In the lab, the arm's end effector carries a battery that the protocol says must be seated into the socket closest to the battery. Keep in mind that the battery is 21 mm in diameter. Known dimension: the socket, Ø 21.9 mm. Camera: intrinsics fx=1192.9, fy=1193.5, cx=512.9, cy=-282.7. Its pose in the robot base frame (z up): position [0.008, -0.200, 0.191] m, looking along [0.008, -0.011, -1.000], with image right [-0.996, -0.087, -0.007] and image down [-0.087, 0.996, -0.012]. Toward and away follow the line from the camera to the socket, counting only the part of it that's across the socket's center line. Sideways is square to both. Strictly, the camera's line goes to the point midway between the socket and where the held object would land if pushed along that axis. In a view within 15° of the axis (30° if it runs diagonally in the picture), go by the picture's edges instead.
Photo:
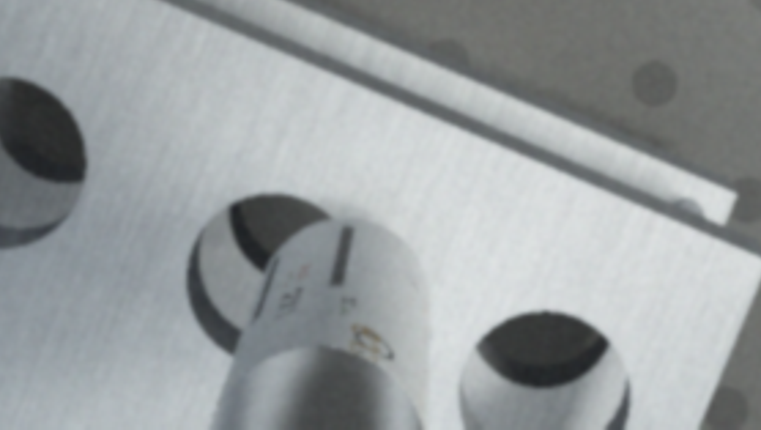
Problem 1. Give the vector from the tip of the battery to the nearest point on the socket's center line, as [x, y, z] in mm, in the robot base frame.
[10.1, 0.7, 0.0]

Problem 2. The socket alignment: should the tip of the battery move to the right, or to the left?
left

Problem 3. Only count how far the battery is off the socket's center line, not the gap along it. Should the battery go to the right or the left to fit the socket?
It should go to the left.

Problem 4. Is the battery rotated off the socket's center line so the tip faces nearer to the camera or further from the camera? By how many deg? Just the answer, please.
4° further

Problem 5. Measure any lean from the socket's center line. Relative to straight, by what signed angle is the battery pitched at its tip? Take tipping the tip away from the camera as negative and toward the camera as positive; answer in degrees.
-4°

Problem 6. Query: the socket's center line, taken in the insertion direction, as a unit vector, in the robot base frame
[0.00, 0.00, -1.00]

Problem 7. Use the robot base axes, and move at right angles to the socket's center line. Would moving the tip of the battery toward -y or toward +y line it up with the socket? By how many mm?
0.7 mm +y

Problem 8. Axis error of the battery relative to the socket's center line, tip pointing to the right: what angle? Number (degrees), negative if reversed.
-3

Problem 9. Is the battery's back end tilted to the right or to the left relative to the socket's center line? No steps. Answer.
right

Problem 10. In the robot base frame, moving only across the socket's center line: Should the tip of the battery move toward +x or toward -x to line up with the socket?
+x

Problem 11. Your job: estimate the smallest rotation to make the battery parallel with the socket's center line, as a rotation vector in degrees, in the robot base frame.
[-3, 4, 0]
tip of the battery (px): (344, 304)
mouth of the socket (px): (272, 279)
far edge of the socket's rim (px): (241, 360)
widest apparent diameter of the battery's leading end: 179 px
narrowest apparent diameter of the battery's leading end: 171 px
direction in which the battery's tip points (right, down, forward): [-0.06, 0.06, 1.00]
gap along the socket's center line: 6.1 mm
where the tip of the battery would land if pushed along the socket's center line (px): (351, 281)
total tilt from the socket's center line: 5°
